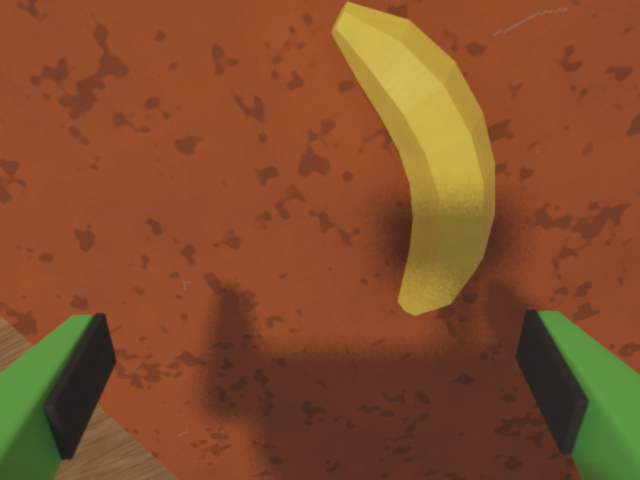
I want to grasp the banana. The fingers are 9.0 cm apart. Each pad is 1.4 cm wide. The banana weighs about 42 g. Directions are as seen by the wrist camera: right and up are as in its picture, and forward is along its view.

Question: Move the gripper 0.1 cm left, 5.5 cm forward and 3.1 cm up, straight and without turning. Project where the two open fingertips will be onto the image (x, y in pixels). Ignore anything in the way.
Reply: [175, 208] and [454, 206]

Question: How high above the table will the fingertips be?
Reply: 1.7 cm

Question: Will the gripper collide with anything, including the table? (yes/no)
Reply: yes
